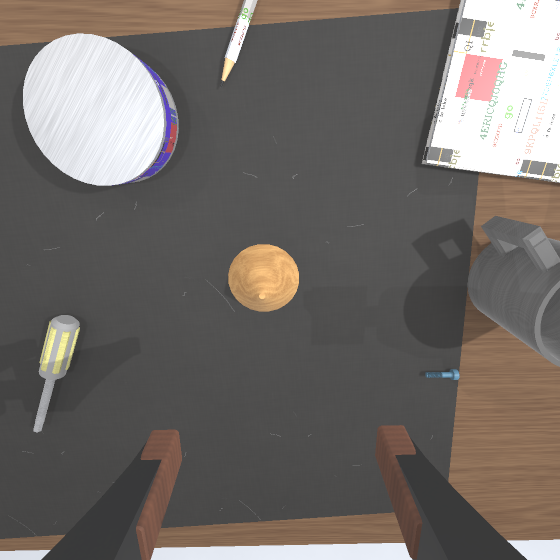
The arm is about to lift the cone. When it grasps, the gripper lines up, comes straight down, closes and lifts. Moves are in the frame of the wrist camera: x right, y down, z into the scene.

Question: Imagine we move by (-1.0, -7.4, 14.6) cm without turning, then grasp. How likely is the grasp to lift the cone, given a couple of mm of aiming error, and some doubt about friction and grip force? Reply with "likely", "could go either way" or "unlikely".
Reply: unlikely

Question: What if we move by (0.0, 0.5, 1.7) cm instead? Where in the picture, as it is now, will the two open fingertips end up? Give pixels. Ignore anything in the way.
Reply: (193, 437) and (363, 433)
